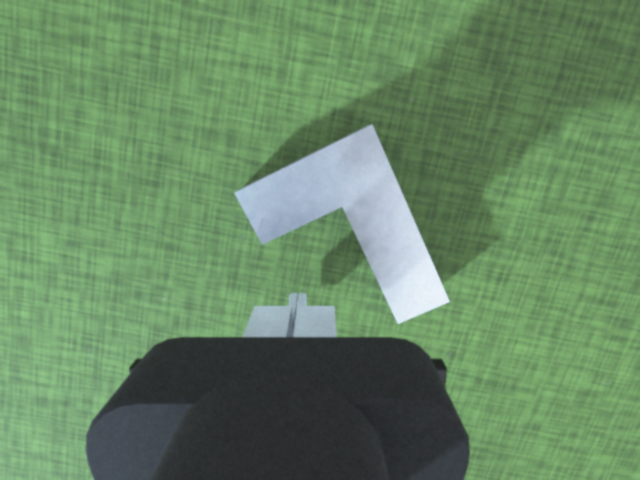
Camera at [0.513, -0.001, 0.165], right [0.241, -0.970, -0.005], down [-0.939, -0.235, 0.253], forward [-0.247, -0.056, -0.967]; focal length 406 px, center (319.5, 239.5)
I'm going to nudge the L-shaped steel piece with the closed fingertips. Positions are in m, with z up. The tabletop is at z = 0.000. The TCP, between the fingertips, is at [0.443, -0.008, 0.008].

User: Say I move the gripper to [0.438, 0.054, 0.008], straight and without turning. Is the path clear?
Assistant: Yes
